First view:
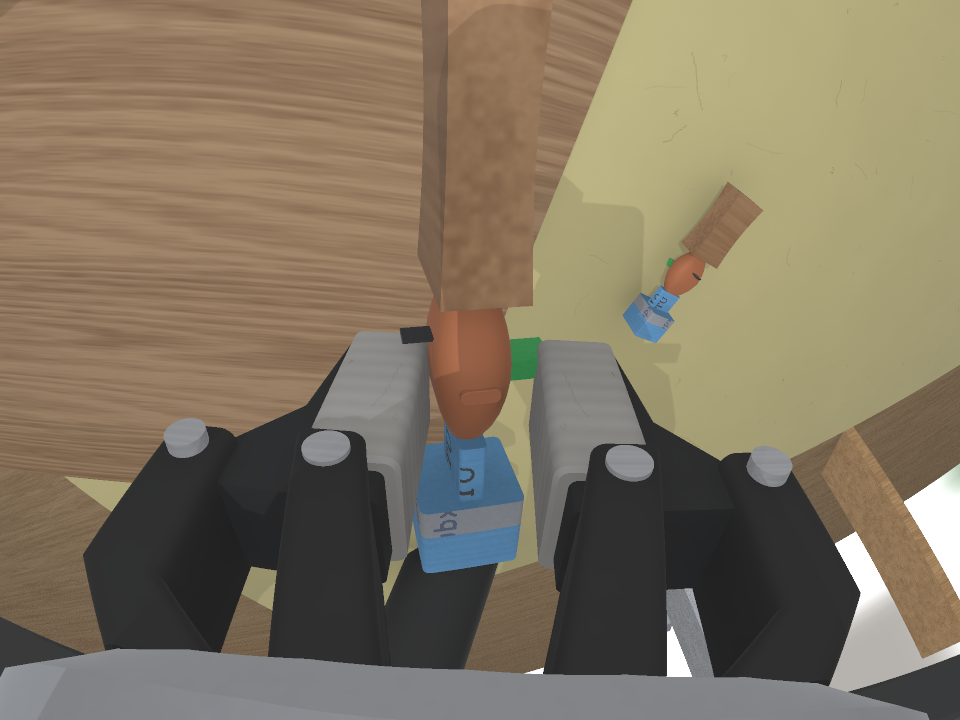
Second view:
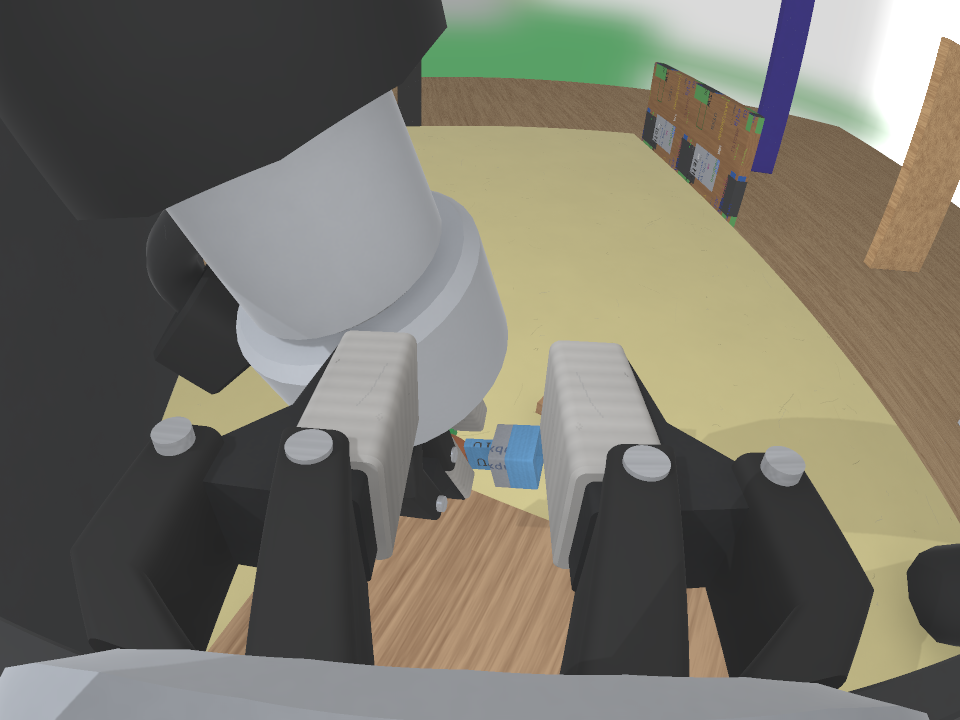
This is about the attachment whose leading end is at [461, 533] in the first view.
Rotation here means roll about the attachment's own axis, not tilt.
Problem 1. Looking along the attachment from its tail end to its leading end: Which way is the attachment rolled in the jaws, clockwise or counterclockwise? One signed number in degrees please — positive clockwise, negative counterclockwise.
-15.2
